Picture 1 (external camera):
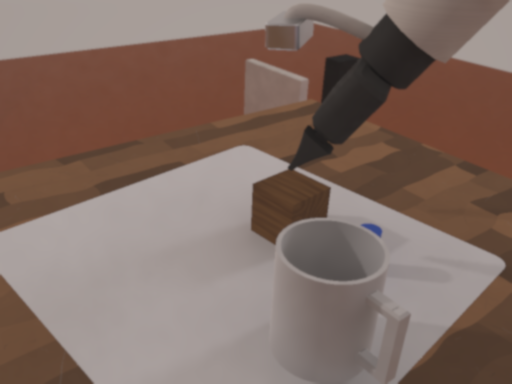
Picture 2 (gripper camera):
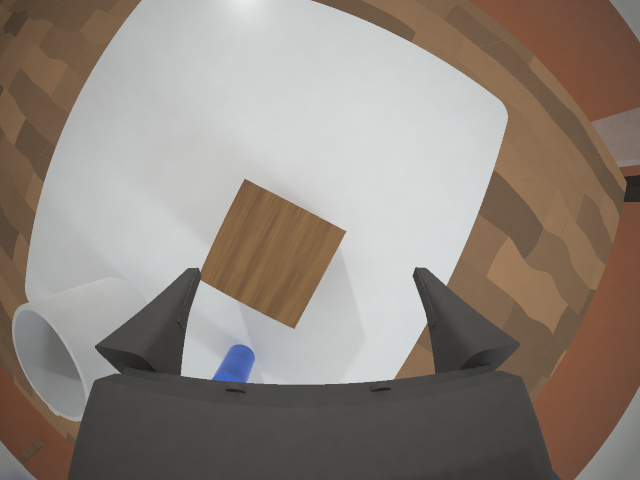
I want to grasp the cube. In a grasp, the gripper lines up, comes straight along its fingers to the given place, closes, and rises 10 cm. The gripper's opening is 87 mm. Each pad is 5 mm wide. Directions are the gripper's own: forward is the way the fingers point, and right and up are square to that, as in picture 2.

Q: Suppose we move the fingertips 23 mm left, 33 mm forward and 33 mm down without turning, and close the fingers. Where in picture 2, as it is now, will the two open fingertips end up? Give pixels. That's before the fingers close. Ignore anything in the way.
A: (193, 269) and (343, 271)

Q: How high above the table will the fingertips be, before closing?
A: 44 mm

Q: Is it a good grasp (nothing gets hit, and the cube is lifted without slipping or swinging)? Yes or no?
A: Yes
